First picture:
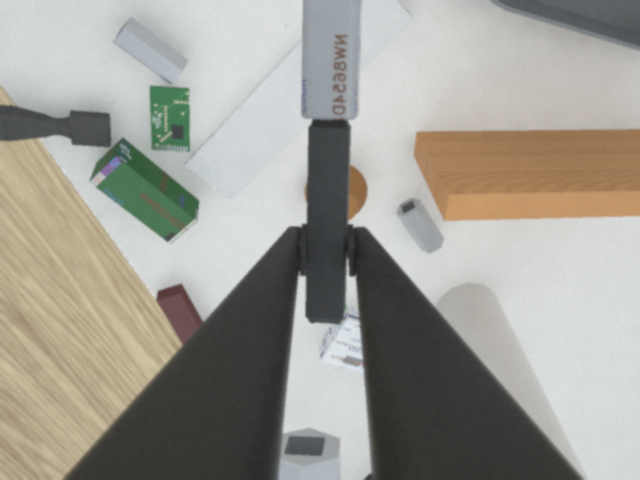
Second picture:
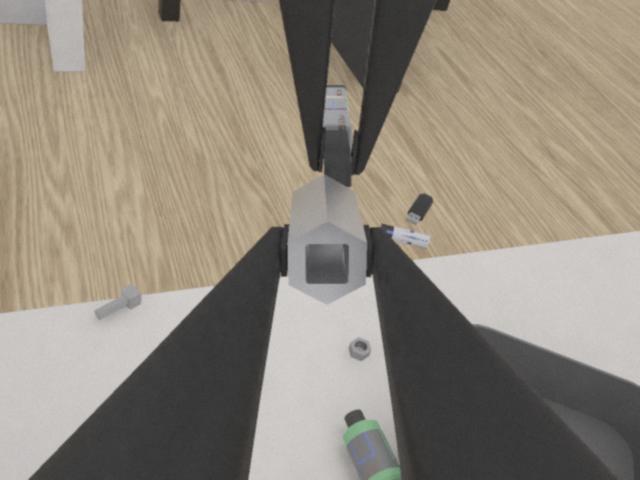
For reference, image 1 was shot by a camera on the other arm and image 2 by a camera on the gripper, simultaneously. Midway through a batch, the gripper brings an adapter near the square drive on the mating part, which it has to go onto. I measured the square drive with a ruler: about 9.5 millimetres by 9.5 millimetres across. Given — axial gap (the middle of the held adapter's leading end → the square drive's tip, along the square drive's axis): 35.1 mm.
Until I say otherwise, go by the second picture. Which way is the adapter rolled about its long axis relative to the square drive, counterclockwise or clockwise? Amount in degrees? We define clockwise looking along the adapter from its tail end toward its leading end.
0°

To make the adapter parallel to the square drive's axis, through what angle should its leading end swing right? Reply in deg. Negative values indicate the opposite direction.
1

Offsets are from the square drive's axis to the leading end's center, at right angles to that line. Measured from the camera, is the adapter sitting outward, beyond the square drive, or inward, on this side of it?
Inward

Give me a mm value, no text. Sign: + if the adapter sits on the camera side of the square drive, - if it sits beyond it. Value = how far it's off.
1

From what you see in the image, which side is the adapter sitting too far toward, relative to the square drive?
The left

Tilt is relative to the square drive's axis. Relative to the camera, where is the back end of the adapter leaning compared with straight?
Toward the camera

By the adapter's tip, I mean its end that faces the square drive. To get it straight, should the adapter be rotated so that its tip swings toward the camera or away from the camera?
Toward the camera
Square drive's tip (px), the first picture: (325, 319)
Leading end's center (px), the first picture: (305, 445)
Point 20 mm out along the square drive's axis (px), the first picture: (323, 392)
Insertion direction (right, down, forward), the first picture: [0.02, -0.97, -0.23]
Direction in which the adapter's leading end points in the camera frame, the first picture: [0.00, -0.98, -0.19]
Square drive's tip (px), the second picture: (337, 175)
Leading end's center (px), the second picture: (323, 208)
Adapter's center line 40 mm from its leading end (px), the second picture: (327, 260)
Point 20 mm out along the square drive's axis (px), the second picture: (338, 194)
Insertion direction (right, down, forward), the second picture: [0.01, -0.37, 0.93]
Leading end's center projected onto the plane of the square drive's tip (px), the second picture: (324, 173)
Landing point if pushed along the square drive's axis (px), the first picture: (307, 319)

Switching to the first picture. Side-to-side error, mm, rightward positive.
-5 mm

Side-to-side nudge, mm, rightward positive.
5 mm
